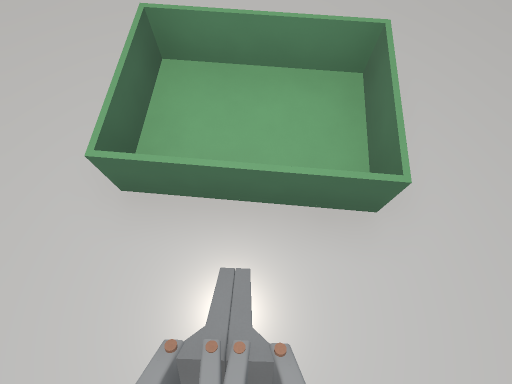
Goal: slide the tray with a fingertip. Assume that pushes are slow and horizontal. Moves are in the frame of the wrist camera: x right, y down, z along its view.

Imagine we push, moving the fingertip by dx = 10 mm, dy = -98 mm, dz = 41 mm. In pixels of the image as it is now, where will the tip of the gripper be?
(254, 112)

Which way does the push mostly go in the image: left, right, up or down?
up

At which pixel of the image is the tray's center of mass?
(255, 112)

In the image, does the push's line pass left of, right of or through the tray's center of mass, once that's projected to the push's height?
Through it

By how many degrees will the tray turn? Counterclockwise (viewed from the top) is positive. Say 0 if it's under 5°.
0

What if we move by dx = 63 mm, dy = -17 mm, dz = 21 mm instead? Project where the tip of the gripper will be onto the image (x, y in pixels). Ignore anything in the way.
(345, 241)

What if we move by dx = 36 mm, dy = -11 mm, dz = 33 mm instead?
(296, 246)
